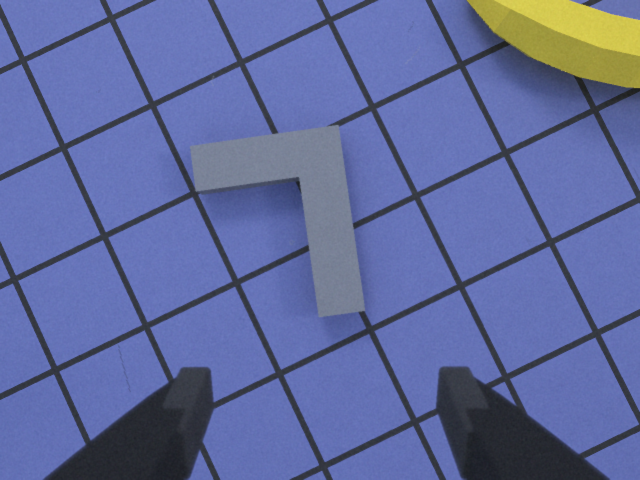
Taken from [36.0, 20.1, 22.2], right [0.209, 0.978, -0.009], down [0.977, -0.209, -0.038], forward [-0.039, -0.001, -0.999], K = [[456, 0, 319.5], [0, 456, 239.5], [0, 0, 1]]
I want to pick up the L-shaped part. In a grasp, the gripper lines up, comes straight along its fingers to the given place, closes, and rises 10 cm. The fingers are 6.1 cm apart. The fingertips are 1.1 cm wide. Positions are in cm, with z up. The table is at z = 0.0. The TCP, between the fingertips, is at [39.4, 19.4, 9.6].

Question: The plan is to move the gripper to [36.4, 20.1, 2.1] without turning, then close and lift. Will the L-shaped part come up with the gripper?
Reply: No
